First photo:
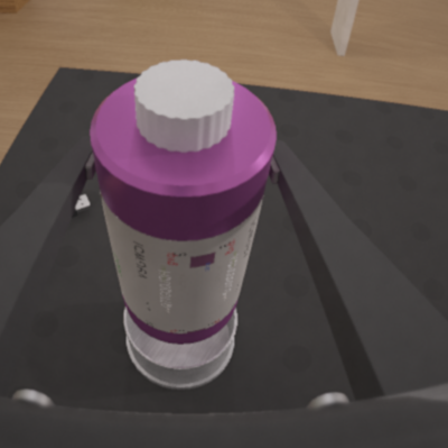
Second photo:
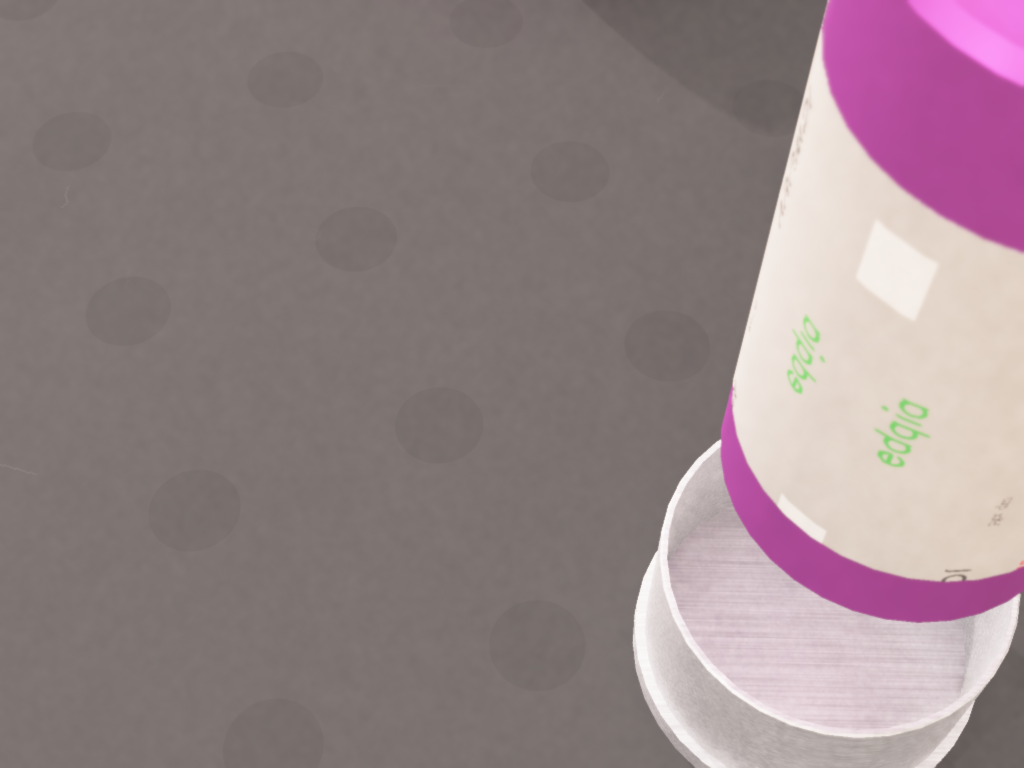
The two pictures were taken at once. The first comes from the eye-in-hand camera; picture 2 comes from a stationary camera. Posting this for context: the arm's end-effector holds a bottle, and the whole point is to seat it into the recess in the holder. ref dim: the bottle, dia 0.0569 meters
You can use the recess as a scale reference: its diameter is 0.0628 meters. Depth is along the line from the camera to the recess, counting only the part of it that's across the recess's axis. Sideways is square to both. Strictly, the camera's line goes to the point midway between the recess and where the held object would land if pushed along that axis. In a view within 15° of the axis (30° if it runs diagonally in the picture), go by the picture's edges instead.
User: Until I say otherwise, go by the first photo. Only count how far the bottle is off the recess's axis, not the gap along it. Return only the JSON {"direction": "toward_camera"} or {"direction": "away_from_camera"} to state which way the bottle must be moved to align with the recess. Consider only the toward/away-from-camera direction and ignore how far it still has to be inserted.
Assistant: {"direction": "away_from_camera"}

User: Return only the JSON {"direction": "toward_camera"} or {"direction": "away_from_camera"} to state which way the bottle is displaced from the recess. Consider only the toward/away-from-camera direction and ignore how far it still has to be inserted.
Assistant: {"direction": "toward_camera"}

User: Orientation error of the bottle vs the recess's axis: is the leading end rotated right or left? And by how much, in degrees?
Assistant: 0°

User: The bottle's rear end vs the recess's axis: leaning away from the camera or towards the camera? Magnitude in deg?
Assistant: 0°

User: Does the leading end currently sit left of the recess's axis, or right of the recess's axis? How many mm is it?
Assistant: 0.0 mm

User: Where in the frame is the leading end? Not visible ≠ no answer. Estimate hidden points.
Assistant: [180, 293]

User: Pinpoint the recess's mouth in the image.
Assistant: [180, 315]

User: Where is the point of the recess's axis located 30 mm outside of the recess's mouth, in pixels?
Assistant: [180, 292]

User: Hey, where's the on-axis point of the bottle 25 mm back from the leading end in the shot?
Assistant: [180, 269]

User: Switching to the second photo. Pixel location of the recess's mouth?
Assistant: [839, 562]

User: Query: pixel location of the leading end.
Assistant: [893, 465]

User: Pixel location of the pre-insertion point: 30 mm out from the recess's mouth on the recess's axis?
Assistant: [874, 484]

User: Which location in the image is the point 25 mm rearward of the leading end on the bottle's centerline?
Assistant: [931, 383]

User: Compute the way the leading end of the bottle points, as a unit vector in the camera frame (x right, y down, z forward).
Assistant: [-0.01, 0.53, 0.85]

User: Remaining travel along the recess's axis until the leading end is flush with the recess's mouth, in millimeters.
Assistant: 34.2 mm

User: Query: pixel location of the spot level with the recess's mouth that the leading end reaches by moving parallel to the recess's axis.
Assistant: [851, 555]

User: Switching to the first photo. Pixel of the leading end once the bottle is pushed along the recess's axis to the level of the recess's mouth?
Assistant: [180, 319]

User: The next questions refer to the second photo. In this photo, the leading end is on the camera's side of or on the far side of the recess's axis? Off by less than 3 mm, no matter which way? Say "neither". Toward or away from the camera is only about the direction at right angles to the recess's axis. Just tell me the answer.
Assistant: neither

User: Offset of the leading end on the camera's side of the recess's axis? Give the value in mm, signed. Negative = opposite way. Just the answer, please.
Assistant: -2.3
